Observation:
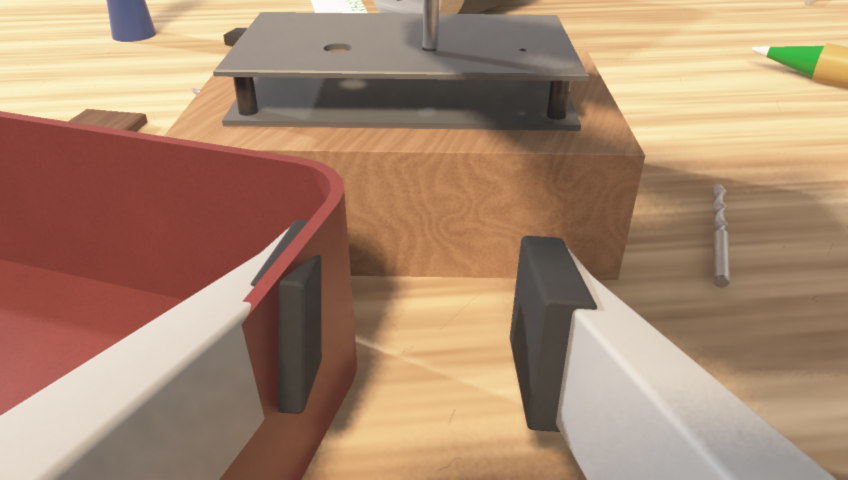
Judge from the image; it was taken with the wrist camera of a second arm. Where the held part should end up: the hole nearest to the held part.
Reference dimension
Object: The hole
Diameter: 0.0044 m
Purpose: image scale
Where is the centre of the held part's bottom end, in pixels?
(430, 47)
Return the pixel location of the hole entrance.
(430, 48)
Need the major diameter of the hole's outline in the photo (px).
17 px
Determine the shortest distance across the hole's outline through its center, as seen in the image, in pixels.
5 px
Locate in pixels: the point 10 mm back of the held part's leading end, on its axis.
(430, 8)
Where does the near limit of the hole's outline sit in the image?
(430, 51)
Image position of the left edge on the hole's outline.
(421, 48)
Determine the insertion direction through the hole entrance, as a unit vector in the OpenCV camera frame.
[0.00, 0.82, 0.57]
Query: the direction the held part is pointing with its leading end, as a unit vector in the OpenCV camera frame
[-0.01, 0.82, 0.57]
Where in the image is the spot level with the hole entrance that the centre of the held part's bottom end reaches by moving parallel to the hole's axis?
(430, 51)
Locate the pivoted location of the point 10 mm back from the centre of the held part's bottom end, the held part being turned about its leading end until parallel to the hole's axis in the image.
(430, 8)
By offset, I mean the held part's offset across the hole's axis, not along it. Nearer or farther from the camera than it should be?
nearer
